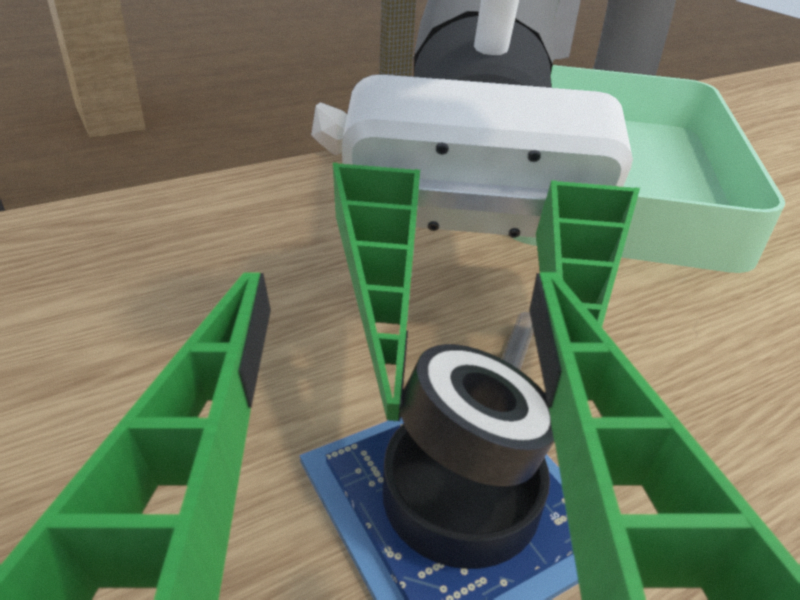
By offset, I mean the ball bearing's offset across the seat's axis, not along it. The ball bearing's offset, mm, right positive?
-1.2 mm

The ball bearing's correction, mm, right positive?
1.2 mm

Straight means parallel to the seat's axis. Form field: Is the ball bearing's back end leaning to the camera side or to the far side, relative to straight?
The back end leans 13° to the far side.

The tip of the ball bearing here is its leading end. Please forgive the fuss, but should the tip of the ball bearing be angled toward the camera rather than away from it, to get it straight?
No

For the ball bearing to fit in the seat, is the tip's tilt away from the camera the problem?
No

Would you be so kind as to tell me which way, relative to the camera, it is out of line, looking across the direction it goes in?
Away from the camera

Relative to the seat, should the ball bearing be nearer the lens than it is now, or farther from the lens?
Nearer

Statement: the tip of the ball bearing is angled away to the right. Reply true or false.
false

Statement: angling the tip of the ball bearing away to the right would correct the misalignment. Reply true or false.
true

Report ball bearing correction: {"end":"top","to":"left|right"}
{"end":"top","to":"left"}
